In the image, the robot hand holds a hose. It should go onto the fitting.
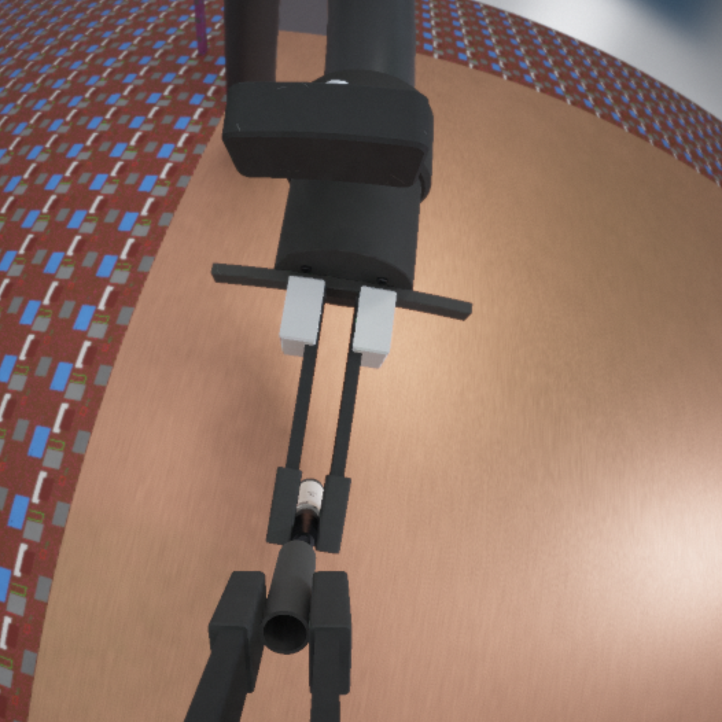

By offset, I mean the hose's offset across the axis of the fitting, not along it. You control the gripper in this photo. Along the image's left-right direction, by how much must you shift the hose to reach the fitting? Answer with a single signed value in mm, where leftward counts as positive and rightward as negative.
-1.6 mm
